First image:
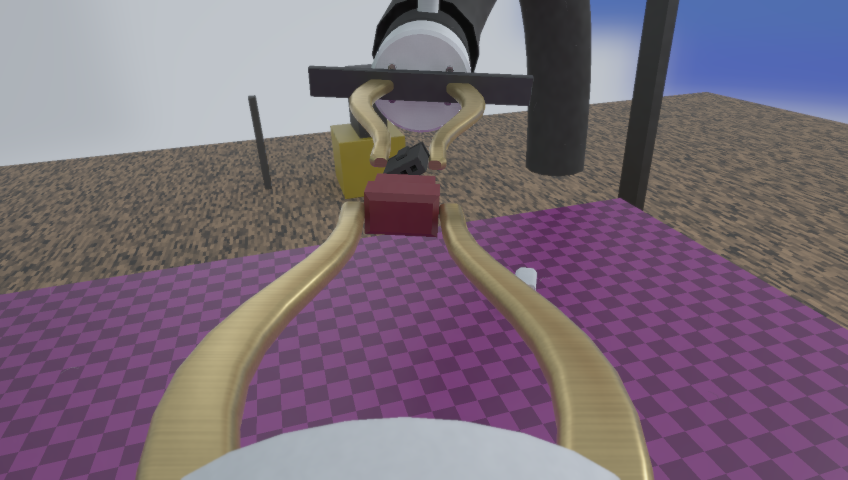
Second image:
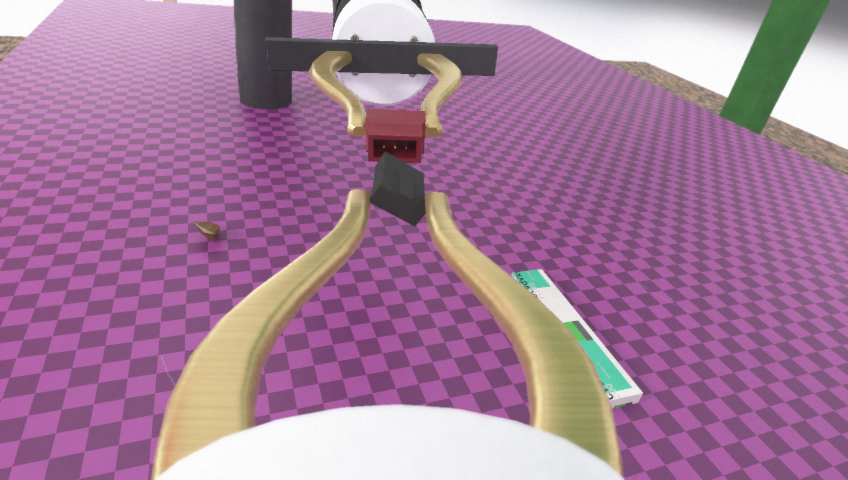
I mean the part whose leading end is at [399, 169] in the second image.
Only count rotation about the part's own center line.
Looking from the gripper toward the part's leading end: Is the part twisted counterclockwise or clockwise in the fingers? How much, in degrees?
clockwise, 31°

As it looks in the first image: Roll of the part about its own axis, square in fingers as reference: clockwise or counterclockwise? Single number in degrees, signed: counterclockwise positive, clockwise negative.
31

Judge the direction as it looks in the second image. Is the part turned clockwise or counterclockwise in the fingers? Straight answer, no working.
clockwise
